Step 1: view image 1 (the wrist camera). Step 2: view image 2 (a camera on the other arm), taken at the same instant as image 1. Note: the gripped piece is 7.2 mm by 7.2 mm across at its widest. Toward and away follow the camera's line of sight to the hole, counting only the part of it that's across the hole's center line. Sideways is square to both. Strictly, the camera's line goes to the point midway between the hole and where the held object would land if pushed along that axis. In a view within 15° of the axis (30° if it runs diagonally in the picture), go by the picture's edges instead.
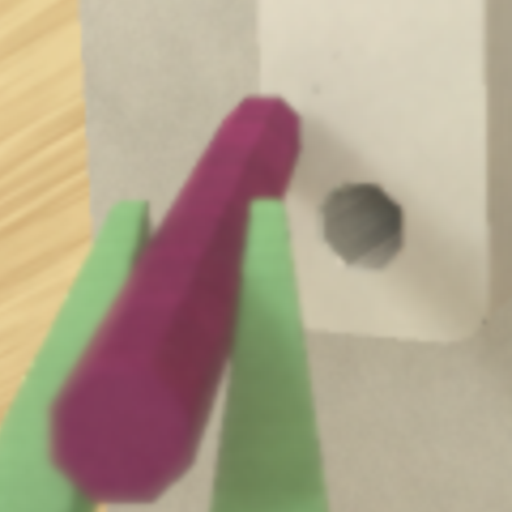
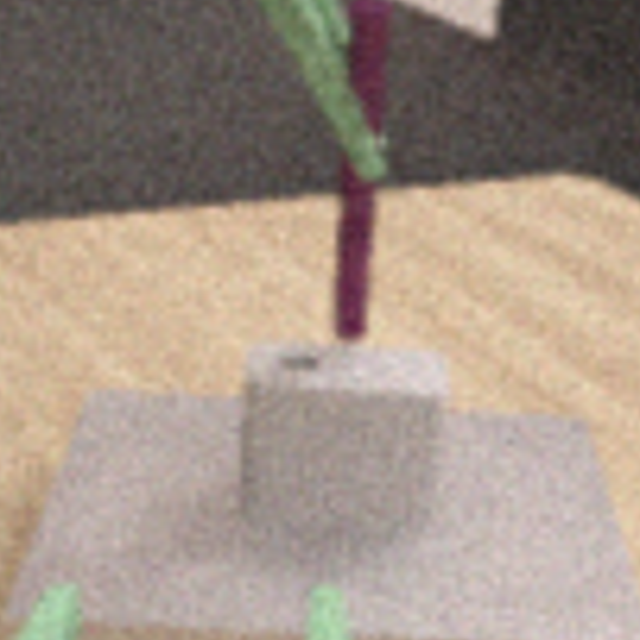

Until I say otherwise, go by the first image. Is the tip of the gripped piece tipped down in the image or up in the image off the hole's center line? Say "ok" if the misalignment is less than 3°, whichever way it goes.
up
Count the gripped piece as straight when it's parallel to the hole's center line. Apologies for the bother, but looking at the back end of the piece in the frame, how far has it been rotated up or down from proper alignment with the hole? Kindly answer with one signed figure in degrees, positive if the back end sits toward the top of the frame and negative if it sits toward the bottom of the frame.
-10°
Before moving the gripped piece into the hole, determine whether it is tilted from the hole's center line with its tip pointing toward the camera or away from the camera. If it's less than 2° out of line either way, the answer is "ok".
away
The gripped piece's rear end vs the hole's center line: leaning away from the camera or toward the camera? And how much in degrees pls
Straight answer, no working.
toward, 17°
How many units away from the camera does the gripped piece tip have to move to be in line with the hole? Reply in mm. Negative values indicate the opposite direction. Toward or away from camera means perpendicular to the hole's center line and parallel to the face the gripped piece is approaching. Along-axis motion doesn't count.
-2.4
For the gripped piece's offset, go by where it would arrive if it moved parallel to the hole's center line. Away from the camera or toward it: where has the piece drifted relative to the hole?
Away from it
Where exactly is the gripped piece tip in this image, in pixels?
[263, 132]
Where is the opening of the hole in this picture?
[361, 226]
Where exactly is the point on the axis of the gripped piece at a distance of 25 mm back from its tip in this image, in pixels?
[233, 196]
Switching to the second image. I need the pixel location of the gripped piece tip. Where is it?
[349, 331]
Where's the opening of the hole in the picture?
[300, 361]
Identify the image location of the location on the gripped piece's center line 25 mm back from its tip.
[355, 236]
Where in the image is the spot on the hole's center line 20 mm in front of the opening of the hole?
[305, 269]
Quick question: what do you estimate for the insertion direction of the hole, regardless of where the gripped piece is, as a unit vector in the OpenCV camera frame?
[-0.08, 0.88, 0.46]
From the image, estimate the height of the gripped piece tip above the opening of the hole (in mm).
4.0 mm
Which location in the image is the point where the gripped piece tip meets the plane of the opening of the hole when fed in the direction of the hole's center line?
[347, 349]
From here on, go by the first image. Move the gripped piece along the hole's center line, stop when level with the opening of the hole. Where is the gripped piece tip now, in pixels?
[281, 124]
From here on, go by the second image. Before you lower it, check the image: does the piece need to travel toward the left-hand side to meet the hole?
Yes
